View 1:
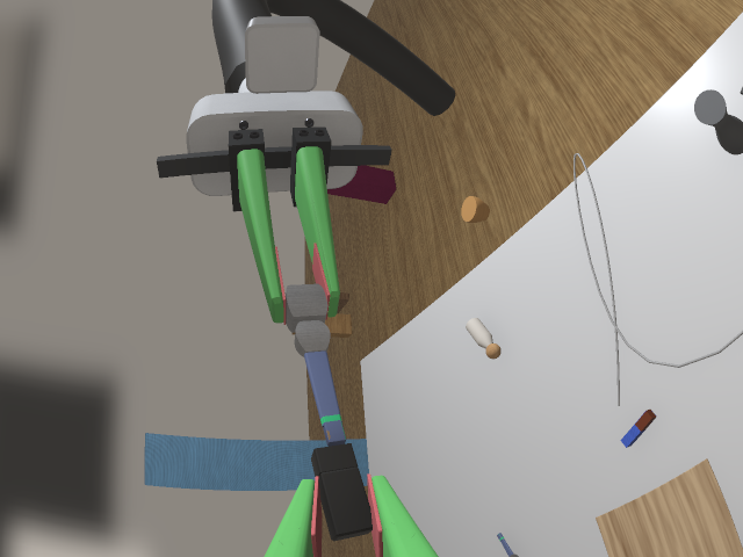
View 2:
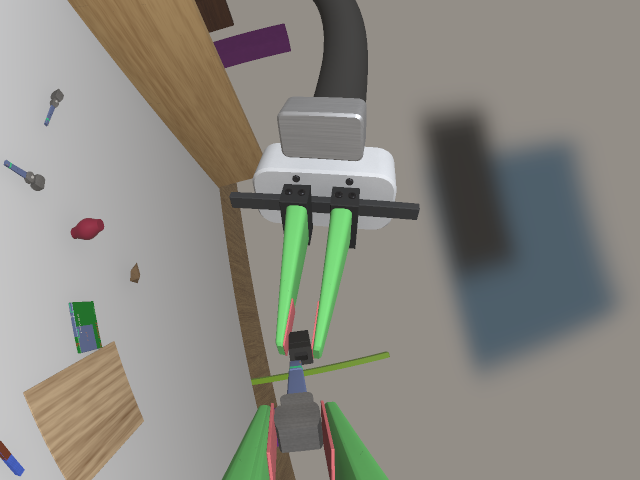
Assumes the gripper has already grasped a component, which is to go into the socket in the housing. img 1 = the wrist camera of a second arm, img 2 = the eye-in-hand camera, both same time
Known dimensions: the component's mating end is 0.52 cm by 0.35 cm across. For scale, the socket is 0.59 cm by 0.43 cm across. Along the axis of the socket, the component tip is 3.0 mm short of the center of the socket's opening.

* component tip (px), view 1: (337, 443)
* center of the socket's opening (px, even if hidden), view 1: (330, 451)
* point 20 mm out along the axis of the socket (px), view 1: (315, 389)
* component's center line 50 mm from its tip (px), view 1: (305, 308)
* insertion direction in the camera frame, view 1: [0.27, 0.69, -0.67]
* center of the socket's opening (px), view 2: (301, 356)
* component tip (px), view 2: (295, 364)
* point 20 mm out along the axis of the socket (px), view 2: (303, 375)
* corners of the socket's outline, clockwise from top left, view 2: (293, 353), (307, 351), (308, 359), (295, 361)
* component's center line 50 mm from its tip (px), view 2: (298, 426)
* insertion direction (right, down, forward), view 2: [-0.07, -0.05, 1.00]
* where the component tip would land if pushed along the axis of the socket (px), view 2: (295, 361)
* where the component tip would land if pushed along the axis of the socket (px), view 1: (339, 452)

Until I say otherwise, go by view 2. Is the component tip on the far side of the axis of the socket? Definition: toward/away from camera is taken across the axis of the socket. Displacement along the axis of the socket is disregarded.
yes

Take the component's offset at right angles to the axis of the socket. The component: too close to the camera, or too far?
Too far

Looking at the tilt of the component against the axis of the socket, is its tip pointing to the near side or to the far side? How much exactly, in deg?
far side, 1°
